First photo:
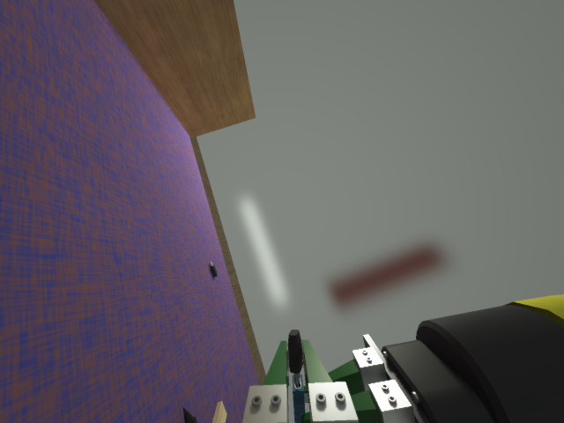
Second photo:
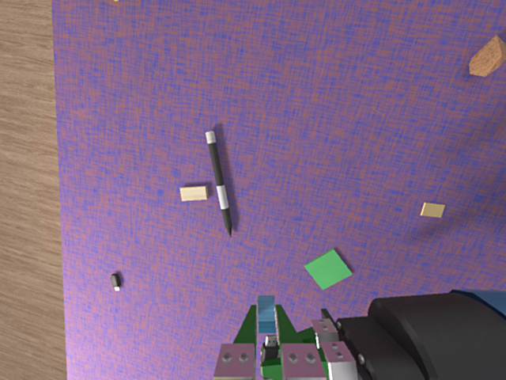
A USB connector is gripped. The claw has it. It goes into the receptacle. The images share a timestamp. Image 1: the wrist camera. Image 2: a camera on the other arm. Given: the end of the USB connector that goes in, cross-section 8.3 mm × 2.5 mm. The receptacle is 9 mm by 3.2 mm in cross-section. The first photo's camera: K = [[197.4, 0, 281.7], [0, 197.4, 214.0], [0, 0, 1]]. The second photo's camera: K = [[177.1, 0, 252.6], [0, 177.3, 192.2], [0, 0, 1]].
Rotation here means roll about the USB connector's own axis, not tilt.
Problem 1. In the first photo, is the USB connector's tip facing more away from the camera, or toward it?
away
